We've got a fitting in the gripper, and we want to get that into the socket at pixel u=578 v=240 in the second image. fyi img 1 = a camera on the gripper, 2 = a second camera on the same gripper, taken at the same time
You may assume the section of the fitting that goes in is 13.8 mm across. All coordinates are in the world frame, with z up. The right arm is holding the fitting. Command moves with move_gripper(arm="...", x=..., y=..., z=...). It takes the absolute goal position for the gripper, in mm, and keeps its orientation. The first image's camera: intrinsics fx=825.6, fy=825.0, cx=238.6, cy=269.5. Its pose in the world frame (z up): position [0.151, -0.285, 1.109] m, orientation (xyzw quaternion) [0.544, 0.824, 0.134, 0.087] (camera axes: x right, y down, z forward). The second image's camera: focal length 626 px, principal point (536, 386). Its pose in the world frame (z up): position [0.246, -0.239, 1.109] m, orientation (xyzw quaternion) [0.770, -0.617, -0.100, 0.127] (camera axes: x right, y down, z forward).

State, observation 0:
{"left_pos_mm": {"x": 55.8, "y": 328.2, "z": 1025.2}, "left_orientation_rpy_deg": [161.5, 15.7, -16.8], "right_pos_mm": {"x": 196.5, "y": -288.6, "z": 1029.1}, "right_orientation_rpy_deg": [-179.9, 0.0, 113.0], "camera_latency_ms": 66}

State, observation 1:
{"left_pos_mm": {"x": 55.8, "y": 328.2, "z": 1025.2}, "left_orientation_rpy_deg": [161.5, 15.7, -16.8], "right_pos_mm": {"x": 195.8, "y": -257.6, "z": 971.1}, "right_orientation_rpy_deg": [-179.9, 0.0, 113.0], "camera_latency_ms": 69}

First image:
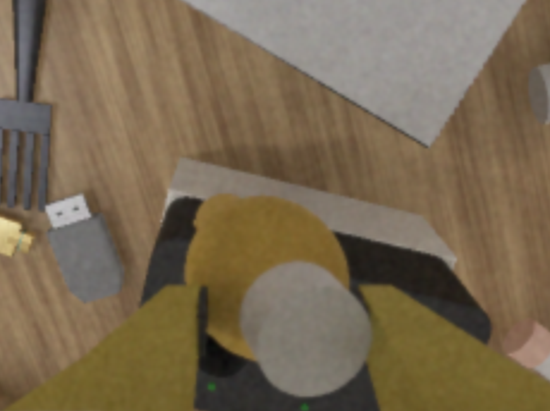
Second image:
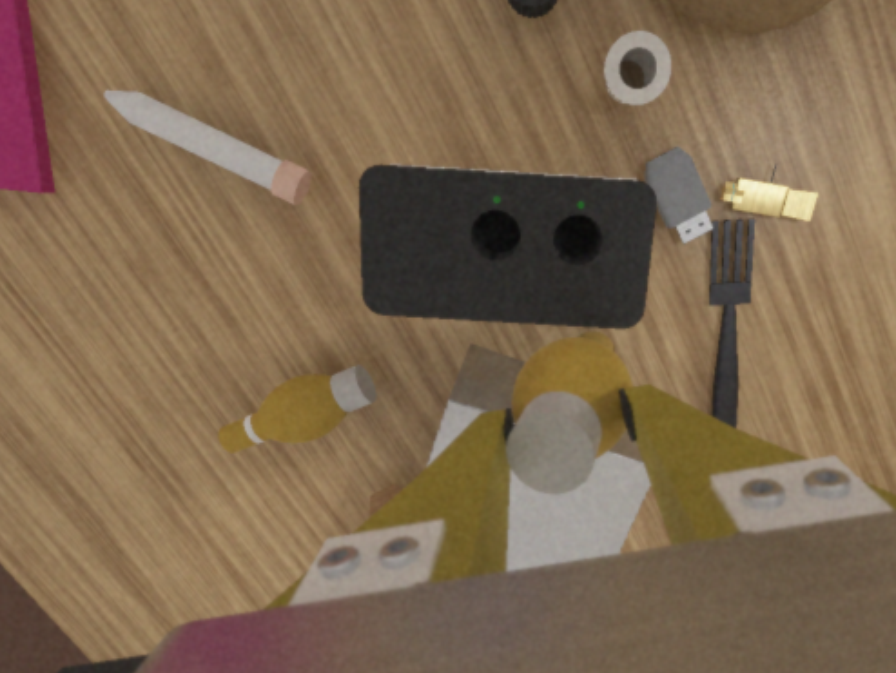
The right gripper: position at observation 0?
{"x": 196.5, "y": -288.6, "z": 1029.1}
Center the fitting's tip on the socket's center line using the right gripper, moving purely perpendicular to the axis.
move_gripper(arm="right", x=227.9, y=-244.8, z=971.1)
